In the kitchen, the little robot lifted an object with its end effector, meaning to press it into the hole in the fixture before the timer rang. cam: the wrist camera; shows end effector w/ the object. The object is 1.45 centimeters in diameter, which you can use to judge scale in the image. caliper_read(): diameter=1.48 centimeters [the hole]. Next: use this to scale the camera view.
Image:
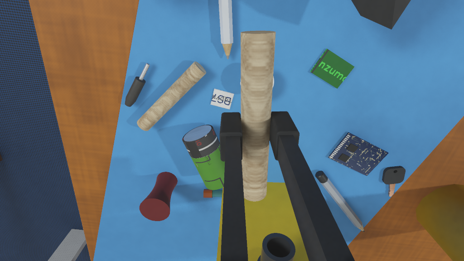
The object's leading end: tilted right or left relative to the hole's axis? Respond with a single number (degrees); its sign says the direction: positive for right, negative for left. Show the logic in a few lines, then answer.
Leading end at [253, 192]
50 mm back along its center line: [255, 112]
If it were straight, that would be at [261, 112]
The difference has a component of 4.9 px left
At about 2.07 px/mm, that's 4.9 / 2.07 = 2.4 mm
Its rear end leans asin(2.4 / 50) = 3° that way, so its leading end points right
=> 3
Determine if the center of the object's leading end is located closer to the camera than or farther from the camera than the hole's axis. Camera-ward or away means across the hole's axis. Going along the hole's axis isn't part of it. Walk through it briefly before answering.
Leading end at [253, 192], hole at [278, 246]
Gap along the axis ≈ 37.5 mm
Pushed straight in, it lands at [249, 237]
Its miss has a component of 2.9 px farther from the camera
Scale that way ≈ 1.33 px/mm
Offset = 2.9 / 1.33 = 2.2 mm
=> farther
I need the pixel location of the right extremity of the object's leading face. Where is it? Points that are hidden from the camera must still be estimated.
[266, 194]
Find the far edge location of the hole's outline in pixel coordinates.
[279, 236]
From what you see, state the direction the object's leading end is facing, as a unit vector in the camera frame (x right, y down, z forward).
[0.02, 0.89, 0.45]
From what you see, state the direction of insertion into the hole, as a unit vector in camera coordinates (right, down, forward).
[-0.03, 0.89, 0.45]
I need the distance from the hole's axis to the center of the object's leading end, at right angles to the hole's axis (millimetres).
18.8 mm
